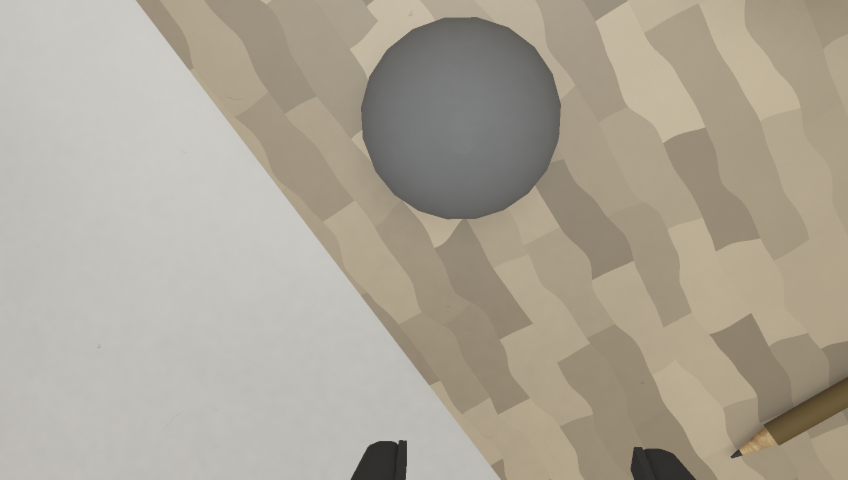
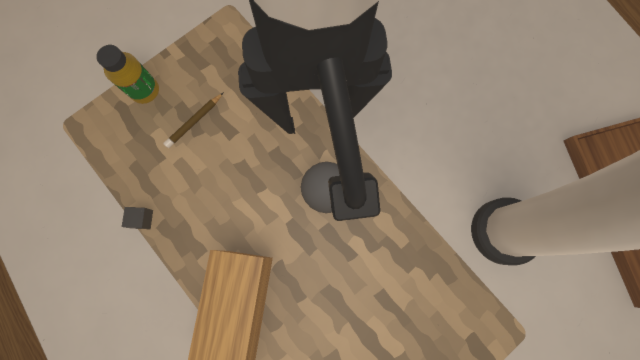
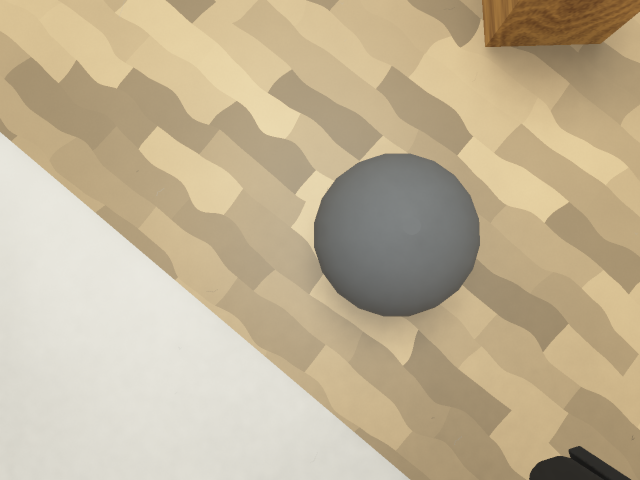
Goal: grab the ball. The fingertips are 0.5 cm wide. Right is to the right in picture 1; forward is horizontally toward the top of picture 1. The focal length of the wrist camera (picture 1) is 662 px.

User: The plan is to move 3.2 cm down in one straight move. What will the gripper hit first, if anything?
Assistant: Nothing

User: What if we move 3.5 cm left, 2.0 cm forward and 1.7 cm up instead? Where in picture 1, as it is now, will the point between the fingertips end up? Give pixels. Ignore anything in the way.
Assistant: (311, 415)

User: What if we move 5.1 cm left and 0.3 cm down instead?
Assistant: (255, 438)

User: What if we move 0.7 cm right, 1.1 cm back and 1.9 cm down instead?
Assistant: (540, 439)

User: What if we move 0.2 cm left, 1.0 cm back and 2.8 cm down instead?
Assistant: (493, 406)

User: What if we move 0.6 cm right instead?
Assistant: (548, 454)
